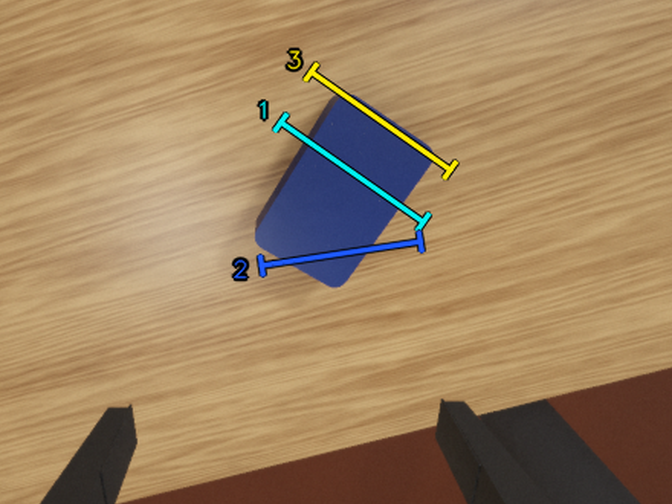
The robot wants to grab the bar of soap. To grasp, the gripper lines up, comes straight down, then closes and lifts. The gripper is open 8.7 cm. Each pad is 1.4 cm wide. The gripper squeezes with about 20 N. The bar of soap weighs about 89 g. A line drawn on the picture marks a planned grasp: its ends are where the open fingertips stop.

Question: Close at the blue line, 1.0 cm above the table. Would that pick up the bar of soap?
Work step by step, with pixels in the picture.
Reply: Open fingertips: [261, 265] and [420, 241]
Way in: clear.
The fingers overlap it by 1.5 cm from their tips.
They meet a corner or a slope.
That's too steep for friction to hold.
Answer: No.
